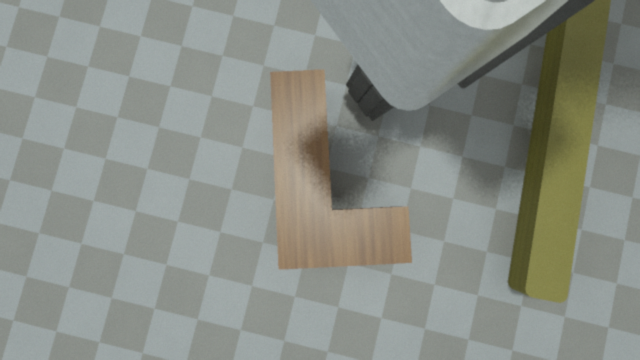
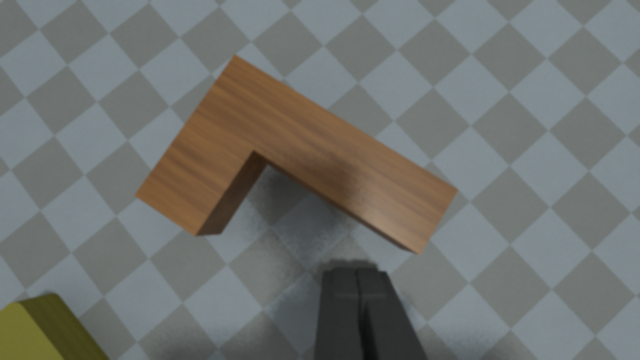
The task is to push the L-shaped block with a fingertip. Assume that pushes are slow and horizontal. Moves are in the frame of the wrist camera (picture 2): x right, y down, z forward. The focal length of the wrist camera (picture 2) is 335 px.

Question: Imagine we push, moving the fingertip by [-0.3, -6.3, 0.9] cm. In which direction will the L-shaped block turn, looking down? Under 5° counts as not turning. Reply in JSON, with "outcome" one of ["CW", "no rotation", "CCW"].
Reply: {"outcome": "CCW"}

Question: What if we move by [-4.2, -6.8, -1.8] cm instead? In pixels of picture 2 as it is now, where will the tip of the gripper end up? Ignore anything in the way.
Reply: [221, 96]

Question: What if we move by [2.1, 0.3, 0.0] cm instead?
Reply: [412, 310]
